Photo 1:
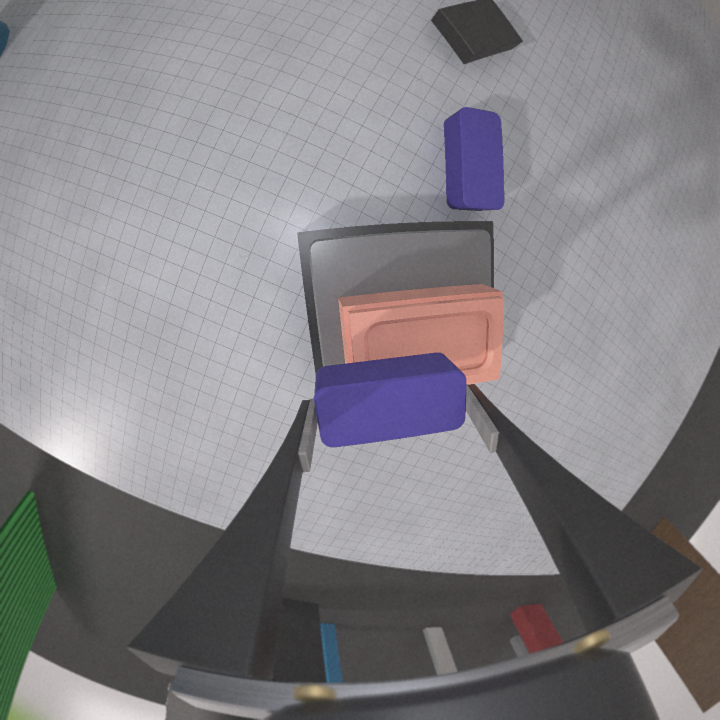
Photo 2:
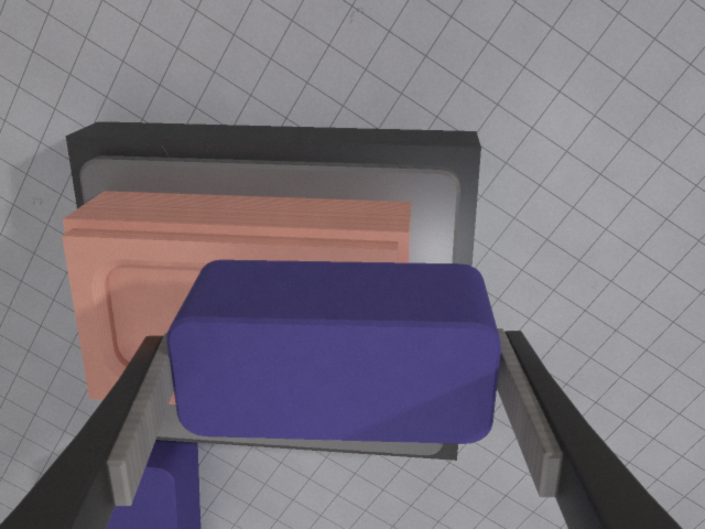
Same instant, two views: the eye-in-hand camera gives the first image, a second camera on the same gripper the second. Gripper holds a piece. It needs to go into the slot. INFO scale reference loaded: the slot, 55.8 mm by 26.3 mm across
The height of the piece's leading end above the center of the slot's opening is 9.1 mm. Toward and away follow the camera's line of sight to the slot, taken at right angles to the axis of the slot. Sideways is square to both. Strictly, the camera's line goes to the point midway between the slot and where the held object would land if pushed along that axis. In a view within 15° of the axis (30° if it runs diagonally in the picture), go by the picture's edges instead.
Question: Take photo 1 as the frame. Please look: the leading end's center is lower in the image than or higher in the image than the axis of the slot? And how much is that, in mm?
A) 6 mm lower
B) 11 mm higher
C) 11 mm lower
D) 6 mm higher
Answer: C
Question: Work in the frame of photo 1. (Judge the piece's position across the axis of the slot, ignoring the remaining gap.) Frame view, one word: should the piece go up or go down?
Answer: up
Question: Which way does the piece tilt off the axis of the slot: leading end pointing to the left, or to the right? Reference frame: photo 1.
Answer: right
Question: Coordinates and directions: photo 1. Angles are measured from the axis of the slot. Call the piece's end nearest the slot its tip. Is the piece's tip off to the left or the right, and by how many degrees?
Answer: The right, 3°
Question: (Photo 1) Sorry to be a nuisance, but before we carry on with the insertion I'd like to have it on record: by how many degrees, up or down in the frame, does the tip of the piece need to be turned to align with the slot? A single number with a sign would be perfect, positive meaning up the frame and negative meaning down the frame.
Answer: +3°
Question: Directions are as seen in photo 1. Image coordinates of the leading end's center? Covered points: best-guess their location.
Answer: [384, 386]
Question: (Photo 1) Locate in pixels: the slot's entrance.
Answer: [433, 349]
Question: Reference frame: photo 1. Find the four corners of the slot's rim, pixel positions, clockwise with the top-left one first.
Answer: [367, 327], [491, 313], [488, 368], [372, 386]
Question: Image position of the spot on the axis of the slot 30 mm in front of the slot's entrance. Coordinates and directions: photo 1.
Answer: [462, 377]
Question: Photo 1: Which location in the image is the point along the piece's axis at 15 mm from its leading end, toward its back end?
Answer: [390, 402]
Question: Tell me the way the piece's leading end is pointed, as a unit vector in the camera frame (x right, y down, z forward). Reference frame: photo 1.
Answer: [-0.09, -0.32, 0.94]
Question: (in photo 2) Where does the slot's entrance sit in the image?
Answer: [232, 330]
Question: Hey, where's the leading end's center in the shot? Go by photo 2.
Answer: [341, 316]
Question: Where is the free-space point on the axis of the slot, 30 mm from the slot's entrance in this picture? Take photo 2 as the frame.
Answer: [186, 412]
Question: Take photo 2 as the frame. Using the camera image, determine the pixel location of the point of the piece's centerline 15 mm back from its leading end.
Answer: [335, 359]
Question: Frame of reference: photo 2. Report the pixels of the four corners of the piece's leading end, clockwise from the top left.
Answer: [201, 260], [481, 265], [473, 368], [212, 362]
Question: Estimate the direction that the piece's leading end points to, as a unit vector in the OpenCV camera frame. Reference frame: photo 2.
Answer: [0.05, -0.43, 0.90]
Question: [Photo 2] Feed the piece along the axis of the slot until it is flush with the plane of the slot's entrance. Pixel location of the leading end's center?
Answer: [346, 295]
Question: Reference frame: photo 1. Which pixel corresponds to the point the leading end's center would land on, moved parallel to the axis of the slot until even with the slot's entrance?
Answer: [379, 377]
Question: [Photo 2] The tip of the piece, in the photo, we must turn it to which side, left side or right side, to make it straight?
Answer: right
